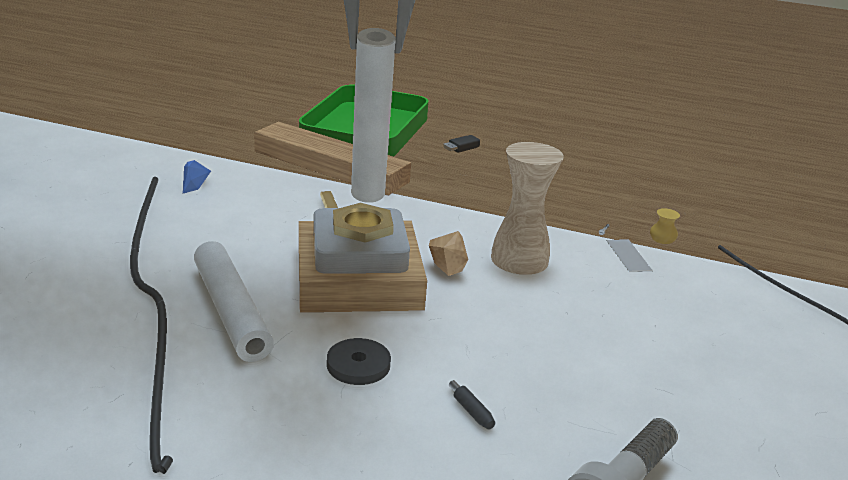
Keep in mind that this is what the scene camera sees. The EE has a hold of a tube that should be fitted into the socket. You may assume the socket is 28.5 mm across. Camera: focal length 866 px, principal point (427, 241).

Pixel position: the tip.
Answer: (368, 192)
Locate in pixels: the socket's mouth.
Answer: (362, 217)
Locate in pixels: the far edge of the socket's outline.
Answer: (363, 209)
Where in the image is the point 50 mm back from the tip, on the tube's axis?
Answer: (370, 137)
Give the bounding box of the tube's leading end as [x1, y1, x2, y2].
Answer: [351, 182, 384, 202]
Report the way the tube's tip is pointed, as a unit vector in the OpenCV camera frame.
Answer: [-0.09, 0.76, 0.65]
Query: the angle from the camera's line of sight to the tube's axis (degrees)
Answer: 52°
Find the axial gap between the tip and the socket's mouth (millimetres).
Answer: 25.1 mm
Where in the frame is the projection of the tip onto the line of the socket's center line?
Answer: (364, 188)
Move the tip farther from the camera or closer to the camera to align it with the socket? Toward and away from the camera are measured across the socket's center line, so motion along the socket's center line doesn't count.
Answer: Farther
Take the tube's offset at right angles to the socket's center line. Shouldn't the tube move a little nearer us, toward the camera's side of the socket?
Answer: No
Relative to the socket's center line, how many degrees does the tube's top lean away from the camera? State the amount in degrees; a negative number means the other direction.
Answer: -12
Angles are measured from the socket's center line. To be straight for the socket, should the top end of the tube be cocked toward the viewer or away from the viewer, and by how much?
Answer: Away from the viewer, 12°
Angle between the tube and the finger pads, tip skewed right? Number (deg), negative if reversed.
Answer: -2
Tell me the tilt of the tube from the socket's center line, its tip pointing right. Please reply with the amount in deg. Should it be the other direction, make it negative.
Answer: -1
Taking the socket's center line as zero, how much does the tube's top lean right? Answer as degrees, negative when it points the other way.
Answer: 1
